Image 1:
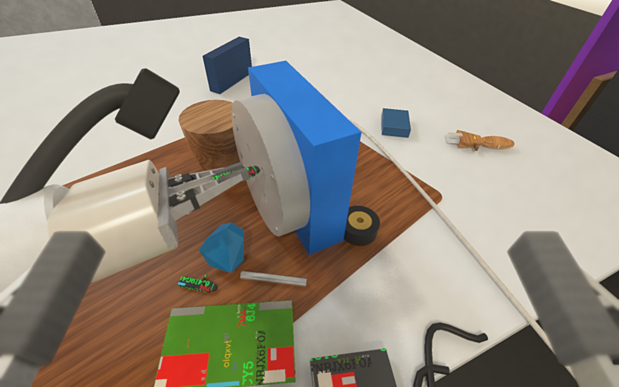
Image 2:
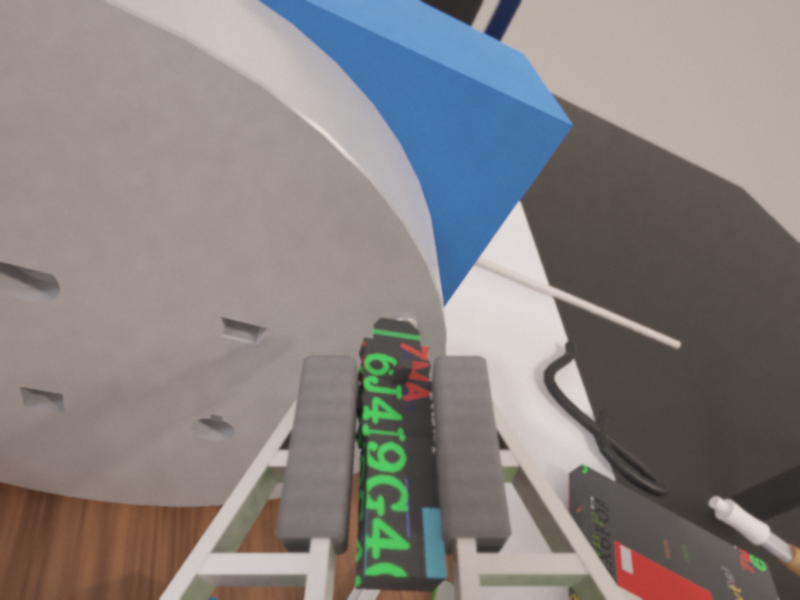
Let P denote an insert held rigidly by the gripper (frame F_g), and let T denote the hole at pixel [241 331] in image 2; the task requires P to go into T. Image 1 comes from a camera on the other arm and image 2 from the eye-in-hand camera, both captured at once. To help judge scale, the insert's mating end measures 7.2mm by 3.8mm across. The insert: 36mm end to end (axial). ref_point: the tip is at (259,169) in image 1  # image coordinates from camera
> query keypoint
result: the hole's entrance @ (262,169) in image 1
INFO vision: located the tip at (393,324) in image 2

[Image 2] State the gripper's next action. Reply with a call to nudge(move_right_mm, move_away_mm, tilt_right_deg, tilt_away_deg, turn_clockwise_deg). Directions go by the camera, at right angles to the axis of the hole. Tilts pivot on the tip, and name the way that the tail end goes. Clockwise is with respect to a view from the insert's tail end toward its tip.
nudge(-24.9, 16.6, 0, 0, 9)
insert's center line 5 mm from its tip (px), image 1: (253,170)
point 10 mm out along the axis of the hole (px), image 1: (251,172)
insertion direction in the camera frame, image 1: [0.89, -0.31, 0.33]
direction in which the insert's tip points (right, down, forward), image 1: [0.89, -0.31, 0.33]
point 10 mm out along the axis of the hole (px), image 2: (229,375)
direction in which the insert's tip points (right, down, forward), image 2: [-0.03, -0.70, 0.71]
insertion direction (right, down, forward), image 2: [-0.03, -0.70, 0.71]
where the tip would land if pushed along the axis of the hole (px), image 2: (392,286)
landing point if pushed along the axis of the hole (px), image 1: (269,165)
